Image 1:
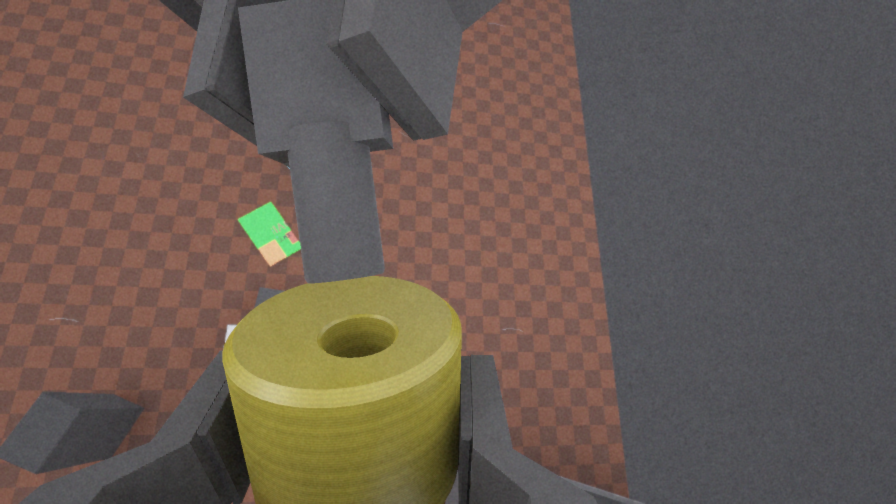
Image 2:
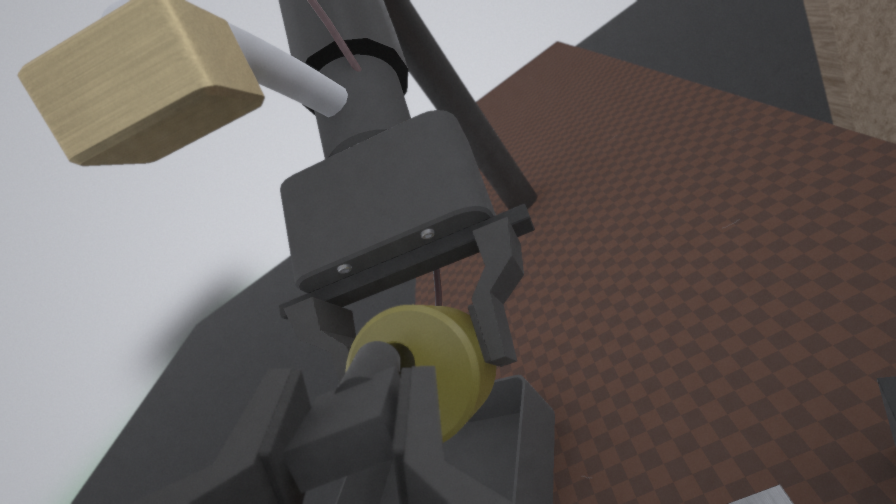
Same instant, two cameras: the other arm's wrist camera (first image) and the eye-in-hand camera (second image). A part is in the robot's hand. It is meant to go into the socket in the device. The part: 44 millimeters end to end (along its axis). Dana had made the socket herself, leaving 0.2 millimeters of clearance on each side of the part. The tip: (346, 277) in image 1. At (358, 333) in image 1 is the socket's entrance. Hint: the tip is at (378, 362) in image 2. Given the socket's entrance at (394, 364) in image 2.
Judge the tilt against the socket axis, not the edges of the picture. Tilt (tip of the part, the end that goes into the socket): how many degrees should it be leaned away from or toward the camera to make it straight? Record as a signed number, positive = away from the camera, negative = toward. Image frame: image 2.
-10°
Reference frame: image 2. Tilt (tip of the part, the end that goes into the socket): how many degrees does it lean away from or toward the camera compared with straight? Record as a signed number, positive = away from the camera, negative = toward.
10°
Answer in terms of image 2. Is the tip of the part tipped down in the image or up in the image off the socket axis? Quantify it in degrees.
20 degrees up
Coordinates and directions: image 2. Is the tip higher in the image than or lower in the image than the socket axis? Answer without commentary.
higher
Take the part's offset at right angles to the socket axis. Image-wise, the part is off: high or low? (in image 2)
High
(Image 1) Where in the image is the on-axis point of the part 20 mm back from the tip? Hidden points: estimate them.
(330, 158)
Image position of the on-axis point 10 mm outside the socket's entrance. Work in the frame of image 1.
(354, 284)
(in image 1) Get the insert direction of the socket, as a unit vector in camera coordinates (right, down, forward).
[-0.01, 0.92, 0.39]
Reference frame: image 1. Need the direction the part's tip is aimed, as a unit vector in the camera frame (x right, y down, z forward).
[0.12, 0.99, 0.04]
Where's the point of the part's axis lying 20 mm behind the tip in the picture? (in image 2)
(364, 395)
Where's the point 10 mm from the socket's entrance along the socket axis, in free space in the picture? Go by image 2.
(381, 368)
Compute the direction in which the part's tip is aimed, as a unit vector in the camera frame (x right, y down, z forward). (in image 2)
[-0.01, -0.16, 0.99]
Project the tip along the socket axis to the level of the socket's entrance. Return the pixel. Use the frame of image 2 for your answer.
(394, 357)
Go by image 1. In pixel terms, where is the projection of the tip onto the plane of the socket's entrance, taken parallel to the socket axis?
(351, 340)
